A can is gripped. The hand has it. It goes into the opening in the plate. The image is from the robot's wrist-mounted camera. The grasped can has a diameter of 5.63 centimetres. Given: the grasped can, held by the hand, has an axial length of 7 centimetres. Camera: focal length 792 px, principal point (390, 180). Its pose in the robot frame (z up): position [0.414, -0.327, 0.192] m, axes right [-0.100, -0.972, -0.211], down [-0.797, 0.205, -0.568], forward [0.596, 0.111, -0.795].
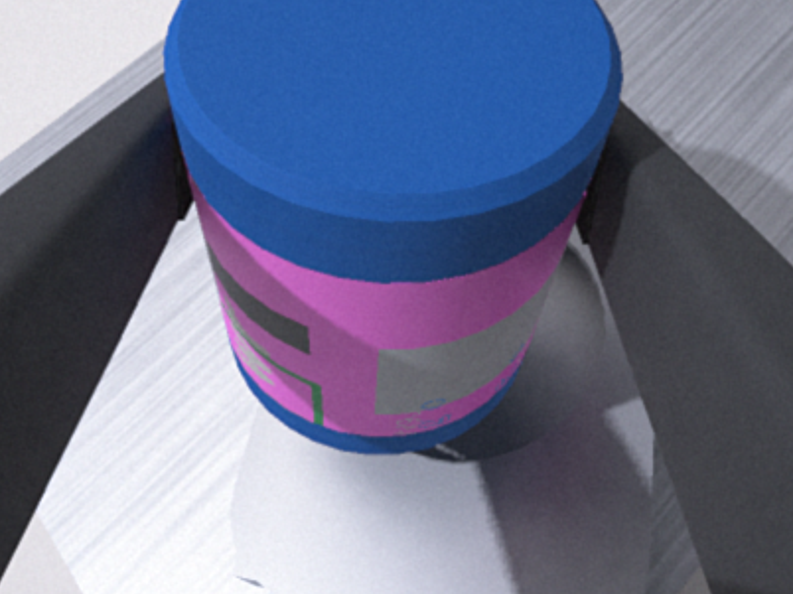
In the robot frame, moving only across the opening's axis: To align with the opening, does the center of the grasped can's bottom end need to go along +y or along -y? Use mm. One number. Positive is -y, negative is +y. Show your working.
Move right ≈ 14.8 mm, along [0.23, -0.97, 0.00]
Move to the far side ≈ 1.3 mm, along [0.97, 0.23, 0.00]
y: 14.8 × -0.97 + 1.3 × 0.23 = -14.1 mm
Answer: 14.1
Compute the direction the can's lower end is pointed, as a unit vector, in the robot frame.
[-0.04, 0.26, -0.97]
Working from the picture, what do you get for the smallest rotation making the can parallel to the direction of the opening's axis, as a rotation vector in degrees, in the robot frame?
[-15, -2, 0]
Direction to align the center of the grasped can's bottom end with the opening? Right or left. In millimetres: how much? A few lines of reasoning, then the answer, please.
Lower end at (378, 312), opening at (461, 319)
Gap along the axis ≈ 18.9 mm
Pushed straight in, it lands at (398, 351)
Its miss has a component of 70.3 px left
Scale that way ≈ 4.76 px/mm
Offset = 70.3 / 4.76 = 14.8 mm
Answer: 14.8 mm right
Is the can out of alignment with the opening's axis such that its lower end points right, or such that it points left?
left
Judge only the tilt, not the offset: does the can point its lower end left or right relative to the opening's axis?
left
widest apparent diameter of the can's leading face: 275 px
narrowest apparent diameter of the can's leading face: 242 px
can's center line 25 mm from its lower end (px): (383, 236)
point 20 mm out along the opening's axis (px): (446, 274)
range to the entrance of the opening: 17.0 cm
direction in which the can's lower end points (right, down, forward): [-0.04, 0.63, 0.78]
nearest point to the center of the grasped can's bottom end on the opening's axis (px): (447, 277)
